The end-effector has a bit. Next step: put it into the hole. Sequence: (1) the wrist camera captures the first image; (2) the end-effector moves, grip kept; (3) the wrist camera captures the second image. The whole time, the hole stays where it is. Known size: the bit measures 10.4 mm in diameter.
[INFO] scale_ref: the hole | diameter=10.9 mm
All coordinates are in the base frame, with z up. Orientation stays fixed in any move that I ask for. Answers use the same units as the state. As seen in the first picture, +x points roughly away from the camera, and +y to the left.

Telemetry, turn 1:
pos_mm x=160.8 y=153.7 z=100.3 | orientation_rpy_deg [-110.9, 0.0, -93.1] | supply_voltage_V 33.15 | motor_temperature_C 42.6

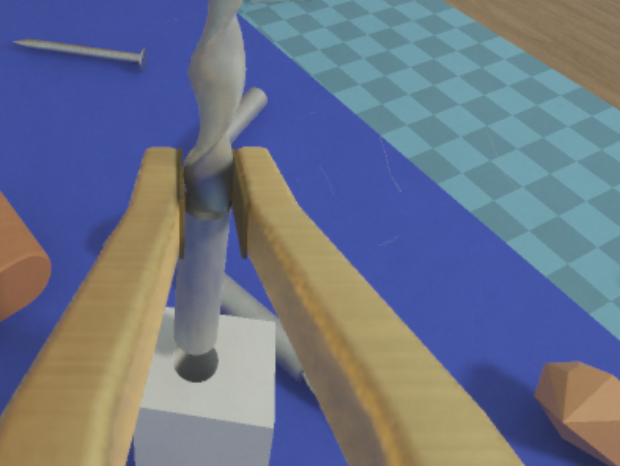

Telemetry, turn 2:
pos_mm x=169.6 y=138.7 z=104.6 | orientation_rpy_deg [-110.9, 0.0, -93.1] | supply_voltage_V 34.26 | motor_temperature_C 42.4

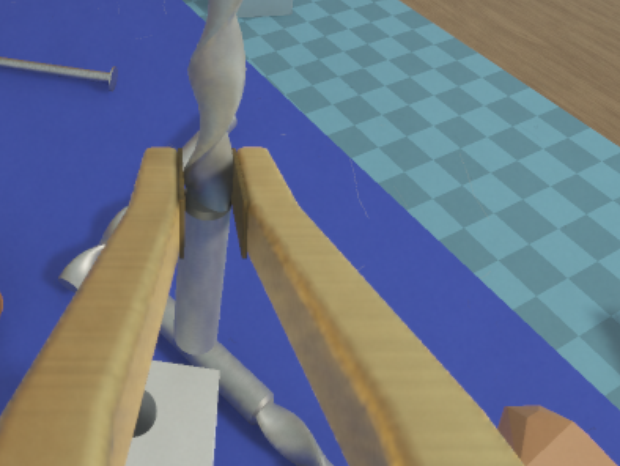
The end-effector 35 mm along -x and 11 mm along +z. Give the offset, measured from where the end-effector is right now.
x=-35.0 y=0.0 z=11.0

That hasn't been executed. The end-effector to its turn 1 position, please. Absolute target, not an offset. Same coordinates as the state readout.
x=160.8 y=153.7 z=100.3
